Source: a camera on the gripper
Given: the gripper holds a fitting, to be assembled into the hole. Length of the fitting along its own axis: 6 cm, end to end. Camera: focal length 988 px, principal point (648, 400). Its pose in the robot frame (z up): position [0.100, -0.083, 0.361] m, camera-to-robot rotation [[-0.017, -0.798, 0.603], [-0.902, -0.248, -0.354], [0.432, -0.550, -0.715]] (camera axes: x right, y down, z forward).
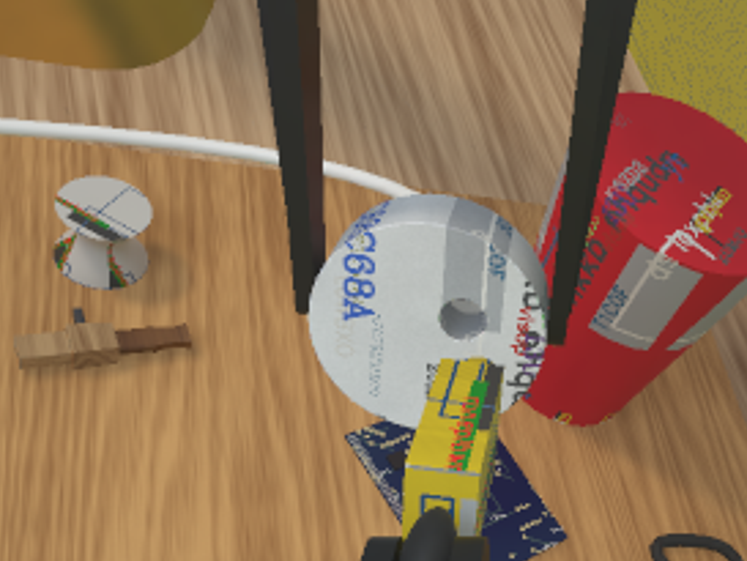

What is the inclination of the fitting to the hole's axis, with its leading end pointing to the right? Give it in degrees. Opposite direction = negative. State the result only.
1
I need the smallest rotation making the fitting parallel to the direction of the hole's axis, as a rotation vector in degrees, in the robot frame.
[0, 0, 1]
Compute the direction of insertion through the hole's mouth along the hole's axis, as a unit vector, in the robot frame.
[0.93, -0.14, -0.34]
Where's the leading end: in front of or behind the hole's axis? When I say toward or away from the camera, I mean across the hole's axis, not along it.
in front
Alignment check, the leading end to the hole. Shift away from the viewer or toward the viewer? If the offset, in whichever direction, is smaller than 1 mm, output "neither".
away
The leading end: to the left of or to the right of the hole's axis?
right
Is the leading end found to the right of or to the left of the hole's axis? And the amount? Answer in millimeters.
right, 5.5 mm
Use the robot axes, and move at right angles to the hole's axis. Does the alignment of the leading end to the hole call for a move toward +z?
no
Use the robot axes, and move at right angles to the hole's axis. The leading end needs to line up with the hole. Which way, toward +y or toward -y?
+y
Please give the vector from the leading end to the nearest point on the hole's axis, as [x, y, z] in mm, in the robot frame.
[-0.3, 5.2, -3.1]
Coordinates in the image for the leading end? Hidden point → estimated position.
(478, 375)
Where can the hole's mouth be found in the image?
(462, 320)
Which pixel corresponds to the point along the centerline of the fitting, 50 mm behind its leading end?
(430, 555)
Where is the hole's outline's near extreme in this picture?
(467, 300)
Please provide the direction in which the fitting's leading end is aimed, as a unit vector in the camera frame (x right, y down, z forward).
[-0.01, -0.52, 0.86]
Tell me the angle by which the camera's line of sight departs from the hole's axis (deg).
28°
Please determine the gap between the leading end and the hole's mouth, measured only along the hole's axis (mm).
23.6 mm
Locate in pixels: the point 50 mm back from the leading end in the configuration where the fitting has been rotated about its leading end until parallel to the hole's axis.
(438, 557)
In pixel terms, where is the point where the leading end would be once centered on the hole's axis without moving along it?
(446, 379)
